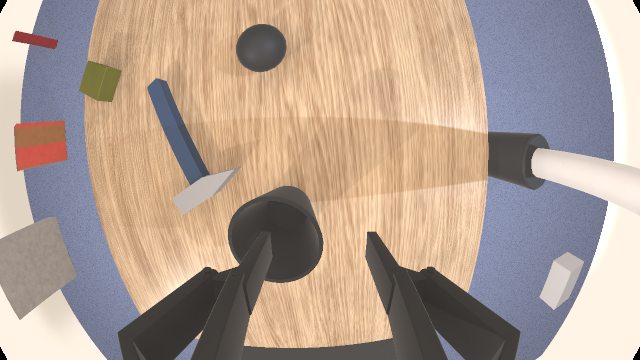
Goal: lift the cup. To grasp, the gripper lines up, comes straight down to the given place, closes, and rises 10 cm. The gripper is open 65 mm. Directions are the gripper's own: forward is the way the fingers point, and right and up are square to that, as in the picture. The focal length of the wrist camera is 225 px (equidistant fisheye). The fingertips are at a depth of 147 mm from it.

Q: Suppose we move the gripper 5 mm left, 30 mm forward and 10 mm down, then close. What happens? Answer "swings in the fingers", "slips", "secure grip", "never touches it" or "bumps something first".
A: secure grip

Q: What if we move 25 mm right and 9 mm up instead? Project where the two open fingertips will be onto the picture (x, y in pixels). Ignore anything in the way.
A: (306, 234) and (401, 232)

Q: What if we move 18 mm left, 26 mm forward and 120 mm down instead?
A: (271, 329) and (333, 331)

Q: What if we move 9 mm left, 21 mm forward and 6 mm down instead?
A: (265, 239) and (348, 240)

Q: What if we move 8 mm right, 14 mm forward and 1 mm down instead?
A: (285, 238) and (373, 237)

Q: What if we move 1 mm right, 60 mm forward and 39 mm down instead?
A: (287, 252) and (352, 252)

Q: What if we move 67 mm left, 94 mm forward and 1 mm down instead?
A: (231, 204) and (287, 205)

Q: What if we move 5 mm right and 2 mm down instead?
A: (279, 248) and (373, 247)

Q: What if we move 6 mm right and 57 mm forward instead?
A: (290, 216) and (360, 216)
